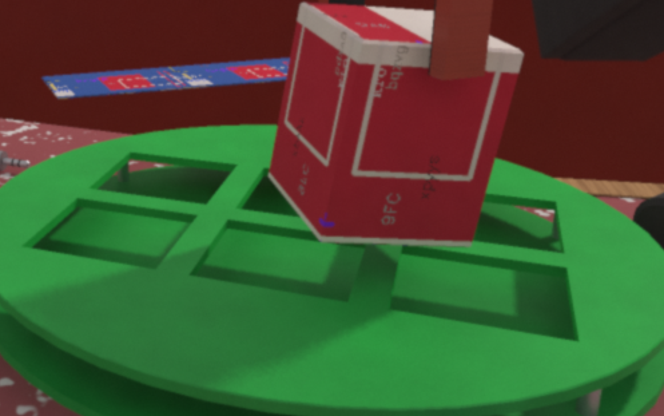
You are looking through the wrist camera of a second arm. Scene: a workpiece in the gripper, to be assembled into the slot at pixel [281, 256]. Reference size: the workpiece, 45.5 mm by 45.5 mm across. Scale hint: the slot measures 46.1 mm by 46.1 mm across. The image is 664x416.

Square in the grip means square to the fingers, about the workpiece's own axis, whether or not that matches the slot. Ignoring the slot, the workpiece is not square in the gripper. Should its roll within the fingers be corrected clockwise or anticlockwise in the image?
Anticlockwise
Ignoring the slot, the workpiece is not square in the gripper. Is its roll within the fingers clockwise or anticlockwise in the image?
Clockwise
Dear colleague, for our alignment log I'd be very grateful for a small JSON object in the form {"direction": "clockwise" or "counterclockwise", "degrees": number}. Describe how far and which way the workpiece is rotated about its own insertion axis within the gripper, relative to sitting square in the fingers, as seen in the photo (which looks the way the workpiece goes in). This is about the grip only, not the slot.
{"direction": "clockwise", "degrees": 10}
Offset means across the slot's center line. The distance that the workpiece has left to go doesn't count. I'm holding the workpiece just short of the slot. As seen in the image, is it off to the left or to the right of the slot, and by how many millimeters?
To the right, 23.2 mm
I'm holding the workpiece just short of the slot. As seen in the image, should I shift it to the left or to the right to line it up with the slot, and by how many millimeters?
To the left, 23.2 mm
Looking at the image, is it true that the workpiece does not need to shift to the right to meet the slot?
Yes
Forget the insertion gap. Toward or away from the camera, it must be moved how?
Toward the camera
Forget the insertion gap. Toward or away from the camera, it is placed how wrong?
Too far away from the camera
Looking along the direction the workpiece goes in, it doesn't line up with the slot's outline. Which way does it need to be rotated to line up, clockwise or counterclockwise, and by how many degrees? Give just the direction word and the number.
clockwise 31
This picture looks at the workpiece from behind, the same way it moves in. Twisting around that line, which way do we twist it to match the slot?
Clockwise.
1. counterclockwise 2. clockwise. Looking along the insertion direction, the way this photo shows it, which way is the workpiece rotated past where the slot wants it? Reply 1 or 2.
1
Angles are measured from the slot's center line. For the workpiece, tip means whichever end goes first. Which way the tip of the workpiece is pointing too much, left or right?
It points too much to the left.
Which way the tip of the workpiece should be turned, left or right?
It should be turned to the right.
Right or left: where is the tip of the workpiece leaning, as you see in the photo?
left
